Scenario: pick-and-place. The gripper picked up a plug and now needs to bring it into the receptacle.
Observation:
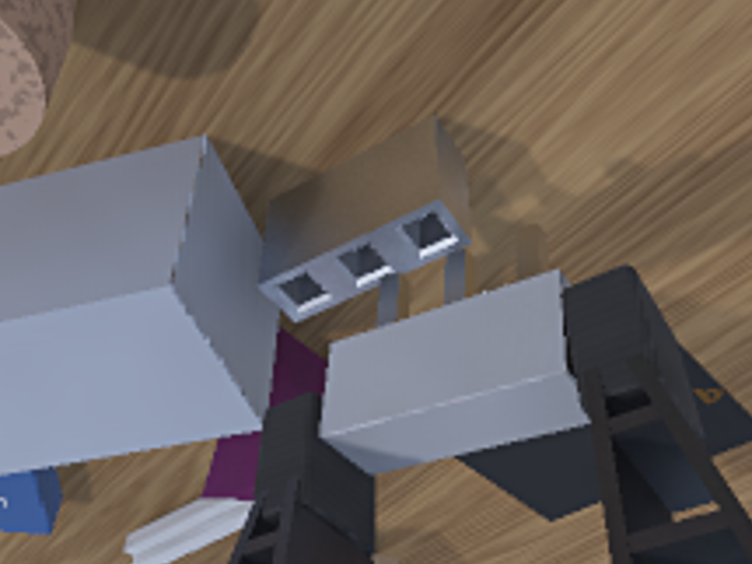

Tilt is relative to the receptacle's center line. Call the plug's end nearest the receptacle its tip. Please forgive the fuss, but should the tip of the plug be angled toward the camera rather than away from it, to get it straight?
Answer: No
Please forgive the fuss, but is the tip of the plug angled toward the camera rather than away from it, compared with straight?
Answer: Yes
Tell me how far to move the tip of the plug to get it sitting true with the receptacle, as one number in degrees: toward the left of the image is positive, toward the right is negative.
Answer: 4°
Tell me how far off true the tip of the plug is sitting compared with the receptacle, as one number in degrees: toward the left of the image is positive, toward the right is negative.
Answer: -4°
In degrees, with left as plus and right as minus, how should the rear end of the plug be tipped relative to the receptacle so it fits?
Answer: -4°
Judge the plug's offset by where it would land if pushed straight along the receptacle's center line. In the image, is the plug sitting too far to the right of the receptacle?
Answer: Yes
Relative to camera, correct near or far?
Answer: Far
